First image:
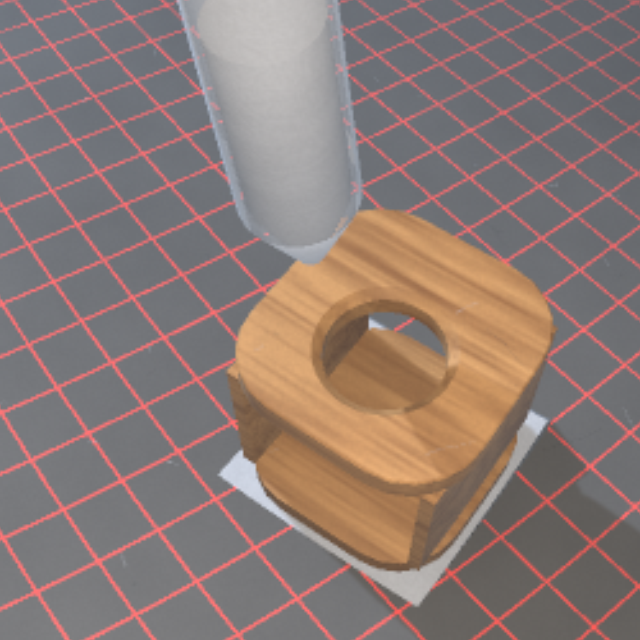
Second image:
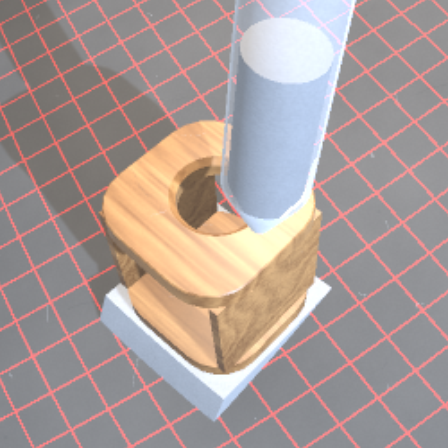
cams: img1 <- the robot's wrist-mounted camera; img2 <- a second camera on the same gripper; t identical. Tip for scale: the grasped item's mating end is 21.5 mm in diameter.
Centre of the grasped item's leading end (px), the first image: (311, 252)
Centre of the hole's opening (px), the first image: (385, 348)
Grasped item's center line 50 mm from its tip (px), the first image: (274, 75)
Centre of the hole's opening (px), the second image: (216, 194)
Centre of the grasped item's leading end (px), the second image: (259, 225)
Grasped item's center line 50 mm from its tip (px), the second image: (280, 93)
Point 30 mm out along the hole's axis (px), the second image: (211, 126)
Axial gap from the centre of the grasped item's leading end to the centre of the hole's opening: 10.3 mm
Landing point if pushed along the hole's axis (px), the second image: (259, 245)
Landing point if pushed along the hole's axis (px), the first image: (312, 281)
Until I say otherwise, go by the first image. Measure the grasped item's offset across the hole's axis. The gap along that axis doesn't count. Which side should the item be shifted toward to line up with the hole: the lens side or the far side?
the lens side
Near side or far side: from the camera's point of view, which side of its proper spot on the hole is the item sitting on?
Far side
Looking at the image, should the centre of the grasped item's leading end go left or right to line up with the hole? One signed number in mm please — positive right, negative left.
13.7
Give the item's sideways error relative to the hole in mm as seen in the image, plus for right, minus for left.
-13.7 mm
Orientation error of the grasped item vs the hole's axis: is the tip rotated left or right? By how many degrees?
Right, 5°
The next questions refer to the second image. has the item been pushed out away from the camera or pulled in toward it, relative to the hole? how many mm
pulled in toward the camera, 16.8 mm
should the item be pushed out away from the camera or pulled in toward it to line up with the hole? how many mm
pushed out away from the camera, 16.8 mm
